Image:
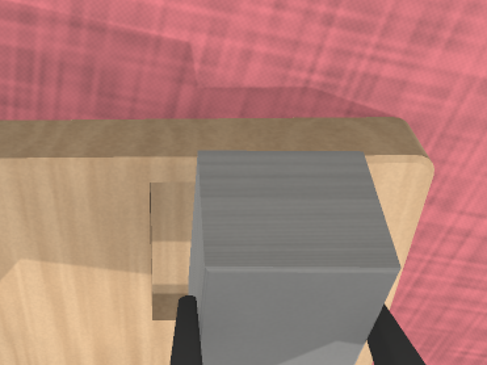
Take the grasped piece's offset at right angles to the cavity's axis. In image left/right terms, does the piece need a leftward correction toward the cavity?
Yes

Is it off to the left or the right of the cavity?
right

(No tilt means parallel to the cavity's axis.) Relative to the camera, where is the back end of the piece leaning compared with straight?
Away from the camera

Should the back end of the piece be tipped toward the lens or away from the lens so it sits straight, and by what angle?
Toward the lens, 9°

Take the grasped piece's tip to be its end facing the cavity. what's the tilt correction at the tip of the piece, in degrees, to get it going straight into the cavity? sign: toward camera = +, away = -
-9°

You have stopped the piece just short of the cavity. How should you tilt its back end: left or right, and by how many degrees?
Right, 2°

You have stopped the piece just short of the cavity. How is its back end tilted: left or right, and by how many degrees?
Left, 2°

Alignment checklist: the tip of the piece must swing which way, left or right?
left

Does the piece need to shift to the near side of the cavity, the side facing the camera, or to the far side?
far

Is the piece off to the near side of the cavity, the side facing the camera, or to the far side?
near
